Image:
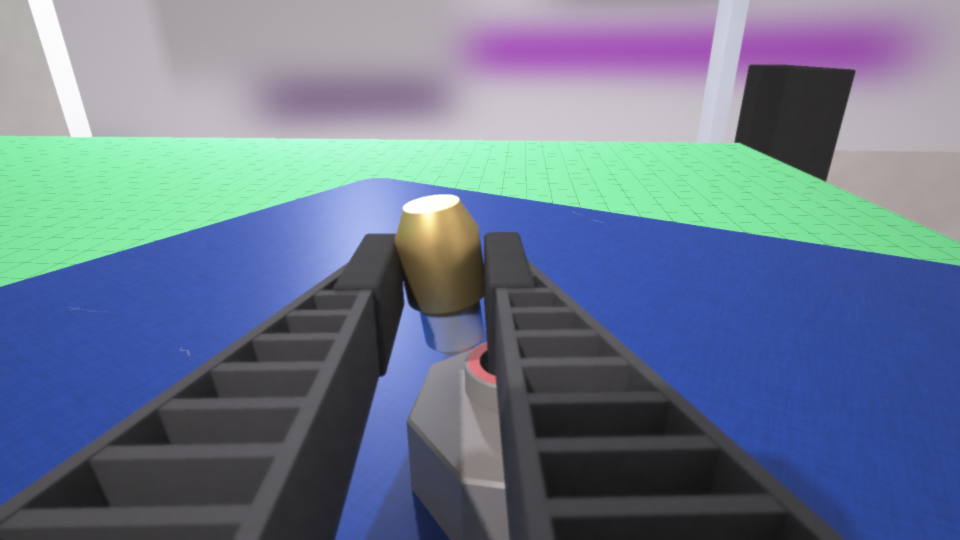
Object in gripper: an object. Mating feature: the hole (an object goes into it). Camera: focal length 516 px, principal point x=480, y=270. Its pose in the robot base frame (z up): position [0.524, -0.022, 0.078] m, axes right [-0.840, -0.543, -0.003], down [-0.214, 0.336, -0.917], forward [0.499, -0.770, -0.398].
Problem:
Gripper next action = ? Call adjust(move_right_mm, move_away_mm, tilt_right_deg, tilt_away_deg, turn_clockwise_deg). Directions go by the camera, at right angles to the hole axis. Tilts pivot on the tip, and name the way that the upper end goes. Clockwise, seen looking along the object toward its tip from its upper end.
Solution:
adjust(13.3, -0.2, 8, 0, 0)
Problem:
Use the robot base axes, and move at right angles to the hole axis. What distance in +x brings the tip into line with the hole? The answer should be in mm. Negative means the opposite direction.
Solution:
-11
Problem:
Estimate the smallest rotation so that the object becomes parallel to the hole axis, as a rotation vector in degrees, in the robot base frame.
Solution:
[5, -6, 0]
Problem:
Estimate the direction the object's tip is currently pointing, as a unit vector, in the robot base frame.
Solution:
[-0.11, -0.08, -0.99]
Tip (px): x=456, y=342
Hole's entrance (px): x=509, y=361
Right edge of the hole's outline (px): x=538, y=361
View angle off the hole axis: 56.6 degrees
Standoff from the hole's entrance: 5 mm
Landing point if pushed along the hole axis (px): x=456, y=360
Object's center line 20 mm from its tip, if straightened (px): x=454, y=270
